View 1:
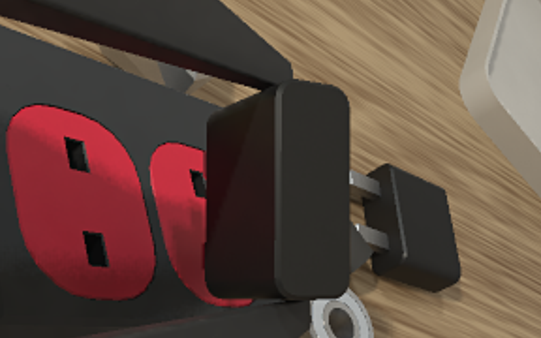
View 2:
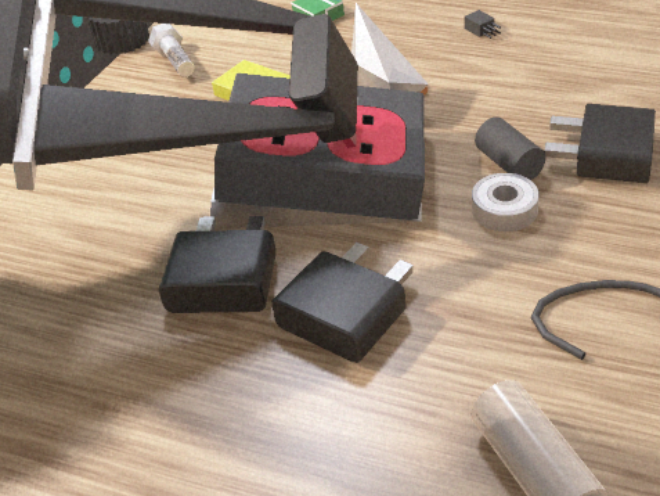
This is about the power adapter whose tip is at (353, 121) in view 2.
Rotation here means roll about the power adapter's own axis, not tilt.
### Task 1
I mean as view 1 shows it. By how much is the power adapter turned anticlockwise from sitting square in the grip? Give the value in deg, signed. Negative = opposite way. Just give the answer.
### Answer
-5.1
